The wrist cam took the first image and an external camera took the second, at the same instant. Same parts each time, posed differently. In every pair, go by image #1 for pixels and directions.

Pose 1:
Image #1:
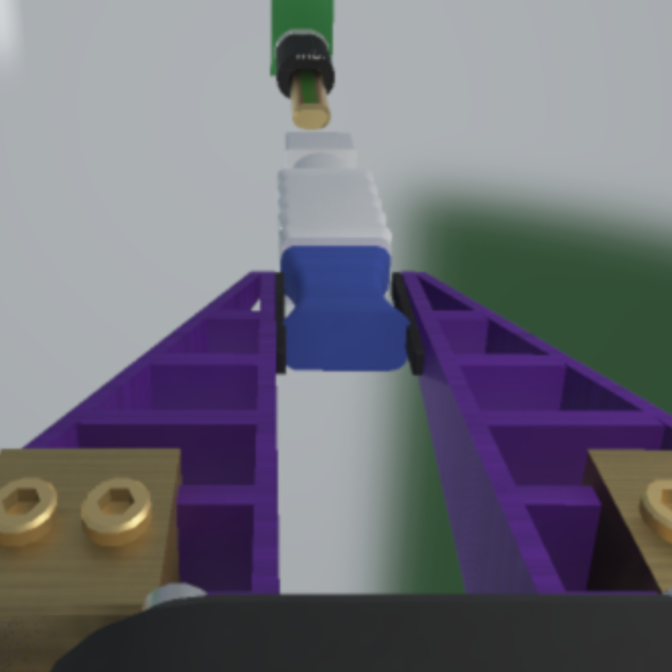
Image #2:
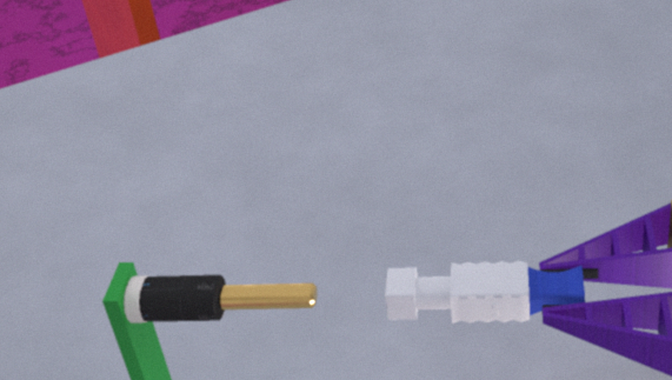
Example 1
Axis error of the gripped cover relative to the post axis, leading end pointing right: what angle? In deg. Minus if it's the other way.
0
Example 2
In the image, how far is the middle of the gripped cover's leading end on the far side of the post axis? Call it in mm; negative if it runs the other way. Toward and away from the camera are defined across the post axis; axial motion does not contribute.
0.0
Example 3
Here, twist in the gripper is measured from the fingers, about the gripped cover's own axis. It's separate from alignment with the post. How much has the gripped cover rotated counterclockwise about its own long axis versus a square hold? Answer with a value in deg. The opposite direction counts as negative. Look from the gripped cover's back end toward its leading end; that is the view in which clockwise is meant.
0
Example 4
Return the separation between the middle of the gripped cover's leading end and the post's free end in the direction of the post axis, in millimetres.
26.9 mm

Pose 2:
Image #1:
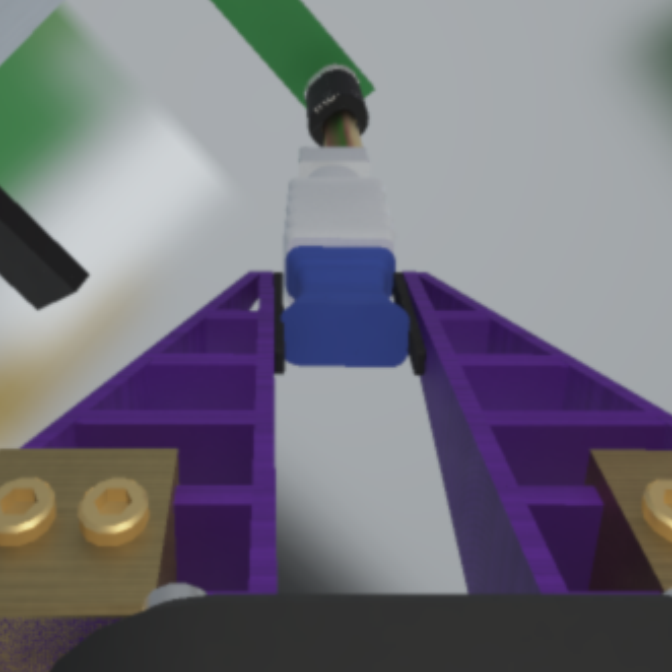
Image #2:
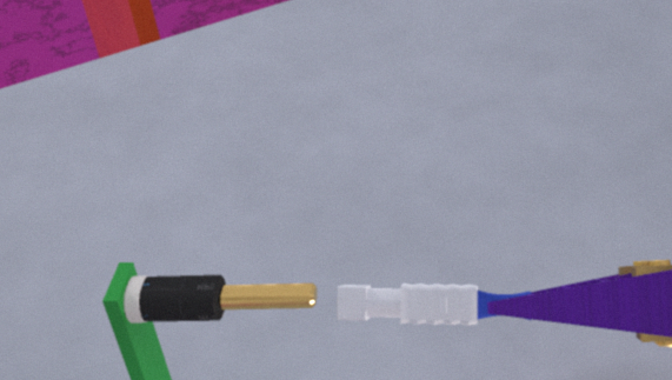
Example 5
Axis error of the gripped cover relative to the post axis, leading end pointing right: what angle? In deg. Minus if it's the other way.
1
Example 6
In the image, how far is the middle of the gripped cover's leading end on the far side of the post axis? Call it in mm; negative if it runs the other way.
-3.5
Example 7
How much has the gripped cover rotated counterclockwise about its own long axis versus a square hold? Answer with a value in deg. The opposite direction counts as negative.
1
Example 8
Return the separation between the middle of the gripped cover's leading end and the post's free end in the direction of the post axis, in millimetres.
8.4 mm
